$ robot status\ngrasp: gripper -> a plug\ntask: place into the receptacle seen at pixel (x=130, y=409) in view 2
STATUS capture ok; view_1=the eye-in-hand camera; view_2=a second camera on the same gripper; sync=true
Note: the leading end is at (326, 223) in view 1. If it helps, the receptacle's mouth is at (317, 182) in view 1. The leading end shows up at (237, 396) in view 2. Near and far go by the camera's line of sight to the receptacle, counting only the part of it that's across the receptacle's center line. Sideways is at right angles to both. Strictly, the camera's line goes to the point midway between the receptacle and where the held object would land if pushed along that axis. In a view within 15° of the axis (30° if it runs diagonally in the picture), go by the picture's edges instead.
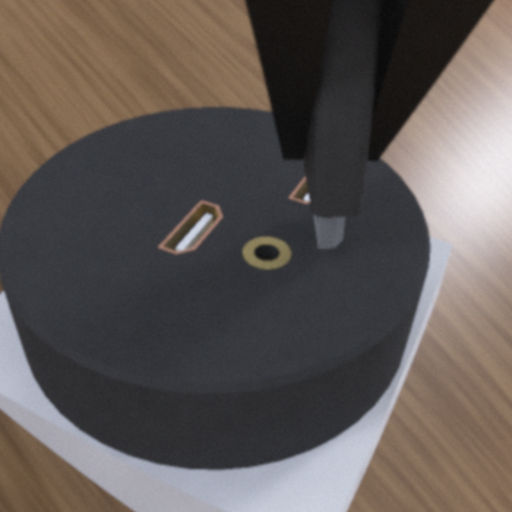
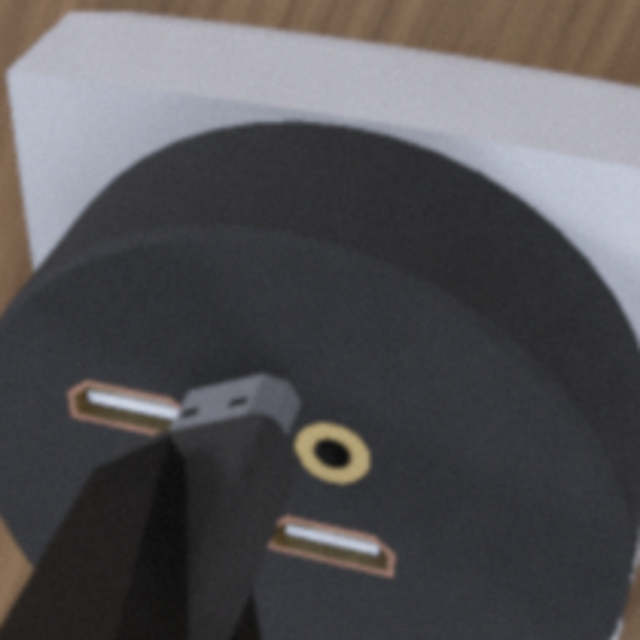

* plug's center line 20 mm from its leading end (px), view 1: (333, 128)
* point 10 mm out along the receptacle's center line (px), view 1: (321, 139)
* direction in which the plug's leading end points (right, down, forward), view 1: [0.04, 0.76, 0.65]
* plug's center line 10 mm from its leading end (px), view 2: (206, 460)
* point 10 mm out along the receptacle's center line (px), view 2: (95, 467)
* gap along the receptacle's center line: 1.9 mm
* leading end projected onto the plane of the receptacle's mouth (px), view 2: (243, 385)
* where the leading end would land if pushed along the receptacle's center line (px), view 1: (325, 231)
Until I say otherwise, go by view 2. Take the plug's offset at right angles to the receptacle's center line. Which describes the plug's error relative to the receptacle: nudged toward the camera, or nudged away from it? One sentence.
It's nudged toward the camera.
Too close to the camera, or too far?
Too close.
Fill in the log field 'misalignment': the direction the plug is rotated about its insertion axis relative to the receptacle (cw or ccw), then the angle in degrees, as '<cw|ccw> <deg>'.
ccw 28
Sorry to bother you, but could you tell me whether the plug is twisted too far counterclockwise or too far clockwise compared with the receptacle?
Counterclockwise
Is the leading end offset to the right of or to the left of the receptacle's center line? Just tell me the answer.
right
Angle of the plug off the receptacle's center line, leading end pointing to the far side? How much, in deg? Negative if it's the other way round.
-1
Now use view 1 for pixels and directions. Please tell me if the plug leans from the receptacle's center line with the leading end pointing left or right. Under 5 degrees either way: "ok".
ok
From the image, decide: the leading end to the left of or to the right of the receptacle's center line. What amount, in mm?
2.6 mm right
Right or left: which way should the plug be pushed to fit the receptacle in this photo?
It should be pushed to the left.
